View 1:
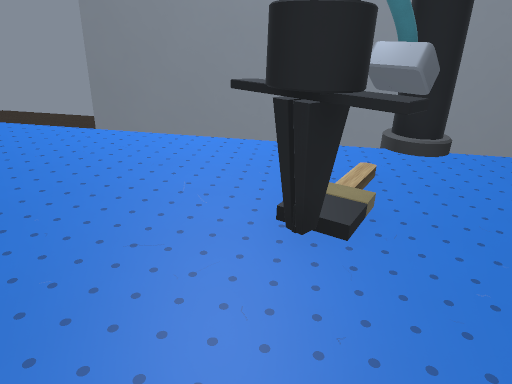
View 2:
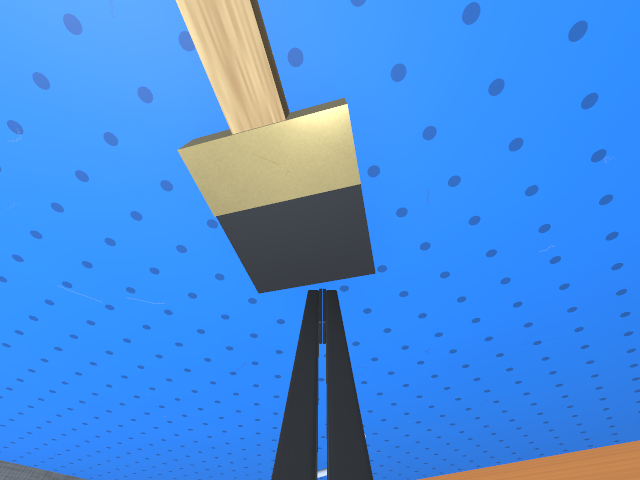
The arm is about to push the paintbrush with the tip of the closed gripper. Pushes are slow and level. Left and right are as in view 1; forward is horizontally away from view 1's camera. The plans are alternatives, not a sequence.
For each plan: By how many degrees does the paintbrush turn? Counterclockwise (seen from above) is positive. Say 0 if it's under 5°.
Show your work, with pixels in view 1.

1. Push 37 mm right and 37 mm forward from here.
Center of mass: [339, 195]
Path: [300, 228] to [342, 208]
Looking along the push, its line passes 18 mm right of the center of mass.
Pushing on the right turns it counterclockwise.
Answer: 7

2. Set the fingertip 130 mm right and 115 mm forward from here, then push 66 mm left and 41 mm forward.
Center of mass: [339, 195]
Path: [417, 178] to [342, 163]
Looking along the push, its line passes 88 mm right of the center of mass.
Pushing on the right turns it counterclockwise.
Answer: 23
